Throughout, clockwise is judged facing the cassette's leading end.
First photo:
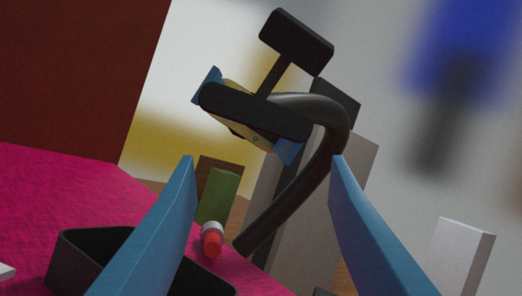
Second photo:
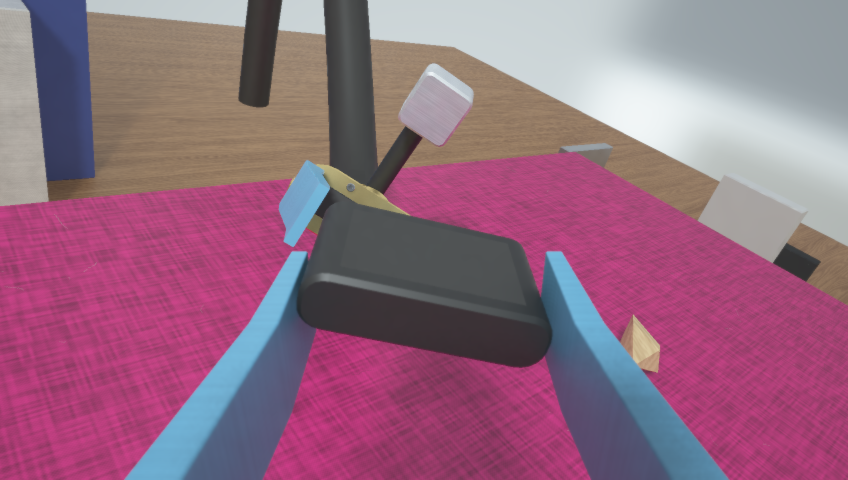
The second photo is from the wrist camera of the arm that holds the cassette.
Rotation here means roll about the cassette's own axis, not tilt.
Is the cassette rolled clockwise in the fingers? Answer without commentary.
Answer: No
